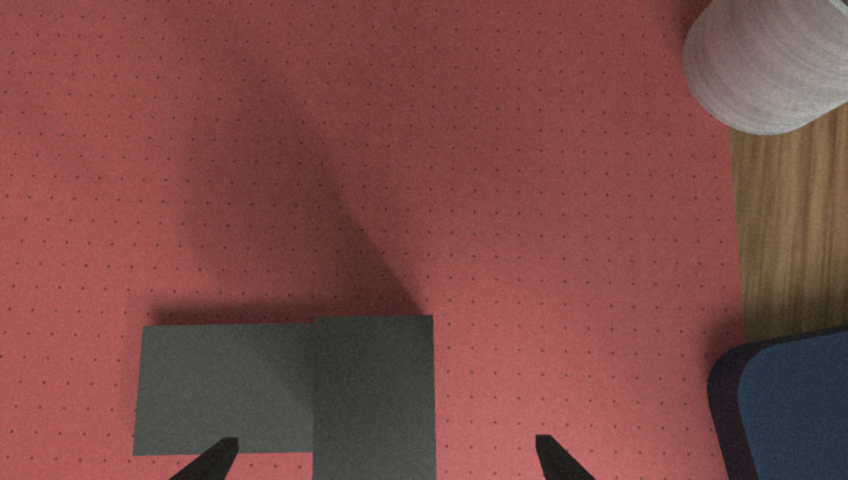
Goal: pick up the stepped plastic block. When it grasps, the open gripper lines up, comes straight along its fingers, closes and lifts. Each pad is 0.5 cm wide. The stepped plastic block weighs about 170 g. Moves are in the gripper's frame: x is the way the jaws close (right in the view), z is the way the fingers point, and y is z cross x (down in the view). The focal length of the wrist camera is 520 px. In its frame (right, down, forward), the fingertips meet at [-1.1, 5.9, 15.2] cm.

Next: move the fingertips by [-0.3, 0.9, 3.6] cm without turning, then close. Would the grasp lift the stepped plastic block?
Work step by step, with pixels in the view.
Open fingertips: [266, 412] and [505, 409]
Their height above the table: 3.8 cm
Way in: clear.
The fingers overlap it by 3.3 cm from their tips.
Width at the pads: 3.7 cm
Once gripped, the pads press on it head-on.
Weight: about 170 g
Center of mass: [339, 388]
The pads can hold that.
Answer: Yes
